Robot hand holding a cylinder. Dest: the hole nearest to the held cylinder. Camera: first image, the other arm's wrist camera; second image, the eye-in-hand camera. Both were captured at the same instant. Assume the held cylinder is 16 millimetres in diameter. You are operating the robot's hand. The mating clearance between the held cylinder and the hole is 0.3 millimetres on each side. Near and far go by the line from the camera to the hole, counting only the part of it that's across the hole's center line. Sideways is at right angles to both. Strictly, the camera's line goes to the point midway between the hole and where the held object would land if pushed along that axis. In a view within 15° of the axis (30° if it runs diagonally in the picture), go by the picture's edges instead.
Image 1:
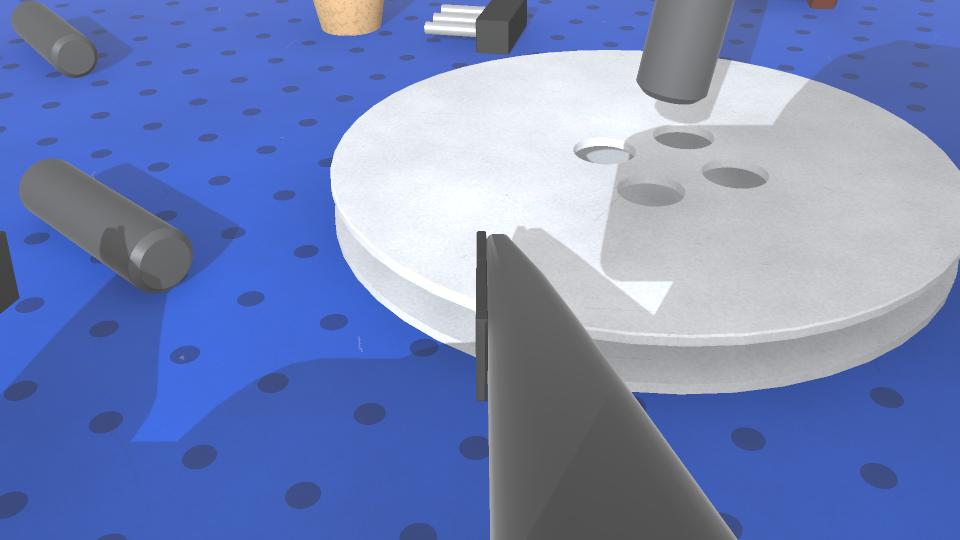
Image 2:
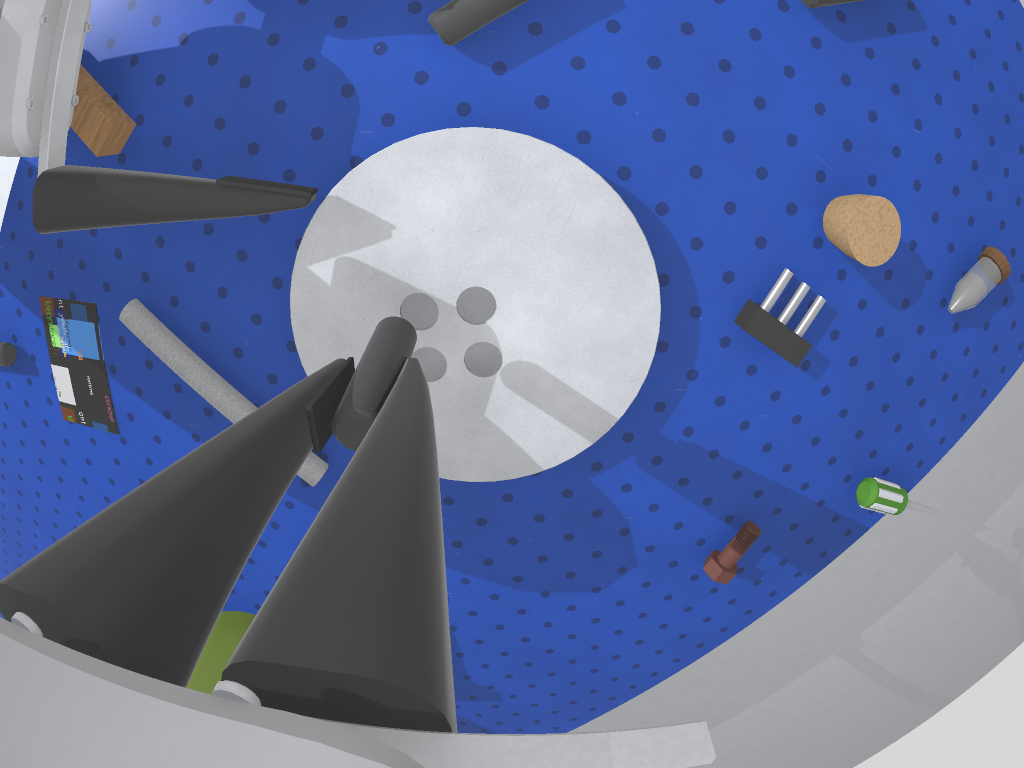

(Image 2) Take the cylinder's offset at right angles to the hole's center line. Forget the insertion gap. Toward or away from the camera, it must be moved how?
Toward the camera
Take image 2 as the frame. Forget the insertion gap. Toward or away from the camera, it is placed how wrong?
Too far away from the camera
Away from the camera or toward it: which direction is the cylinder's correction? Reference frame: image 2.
Toward the camera.
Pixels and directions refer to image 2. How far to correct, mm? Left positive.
-3.2 mm
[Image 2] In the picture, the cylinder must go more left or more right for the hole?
More right
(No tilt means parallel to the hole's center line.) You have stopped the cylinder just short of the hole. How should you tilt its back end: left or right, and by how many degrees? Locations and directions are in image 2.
Left, 5°
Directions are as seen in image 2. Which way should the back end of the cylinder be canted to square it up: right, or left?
It should be canted left.
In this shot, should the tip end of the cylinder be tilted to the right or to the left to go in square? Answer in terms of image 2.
It should be tilted to the right.
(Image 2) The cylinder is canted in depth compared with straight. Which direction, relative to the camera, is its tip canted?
Toward the camera
